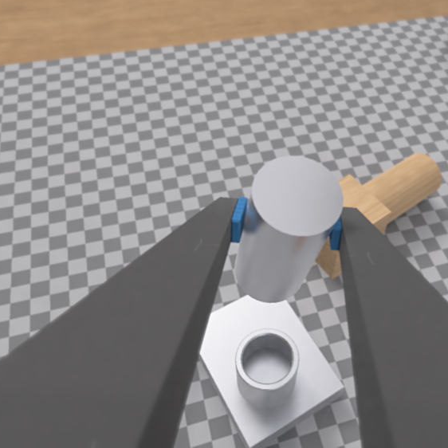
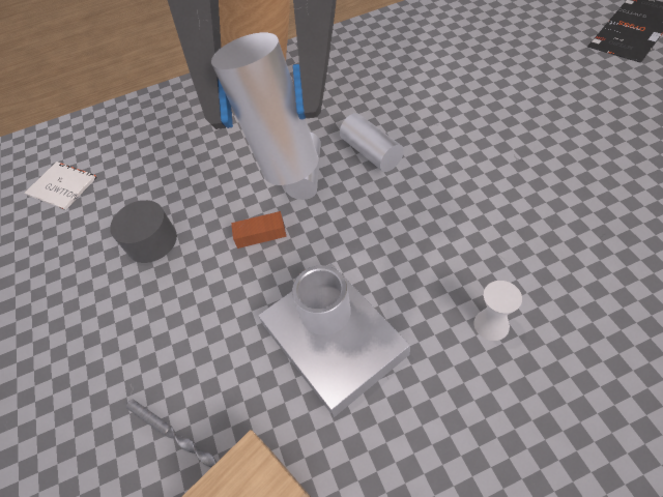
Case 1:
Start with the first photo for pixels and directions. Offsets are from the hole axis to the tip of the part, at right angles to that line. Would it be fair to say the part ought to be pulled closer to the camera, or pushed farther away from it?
pushed
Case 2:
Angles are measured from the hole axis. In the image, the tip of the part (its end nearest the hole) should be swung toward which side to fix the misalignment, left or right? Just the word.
right
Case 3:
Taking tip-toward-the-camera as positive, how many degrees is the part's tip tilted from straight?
-8 degrees
